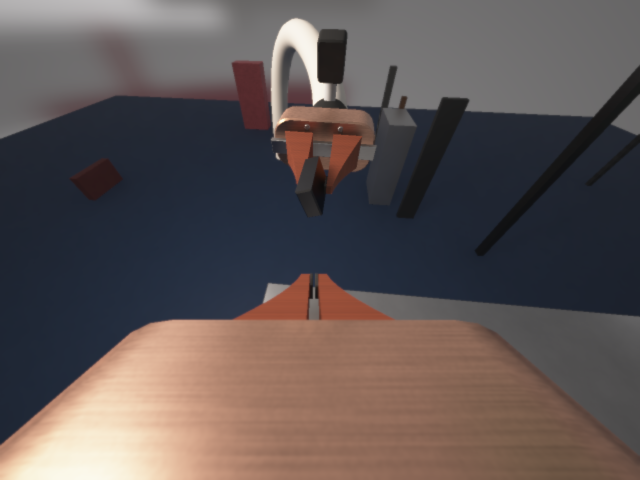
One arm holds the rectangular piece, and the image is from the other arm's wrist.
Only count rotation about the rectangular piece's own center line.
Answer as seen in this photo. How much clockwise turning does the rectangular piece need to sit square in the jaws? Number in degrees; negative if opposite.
20
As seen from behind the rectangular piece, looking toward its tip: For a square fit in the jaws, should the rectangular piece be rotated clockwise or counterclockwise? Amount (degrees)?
counterclockwise, 20 degrees
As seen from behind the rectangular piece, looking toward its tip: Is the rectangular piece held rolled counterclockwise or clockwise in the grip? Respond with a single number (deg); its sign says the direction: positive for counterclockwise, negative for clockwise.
-20
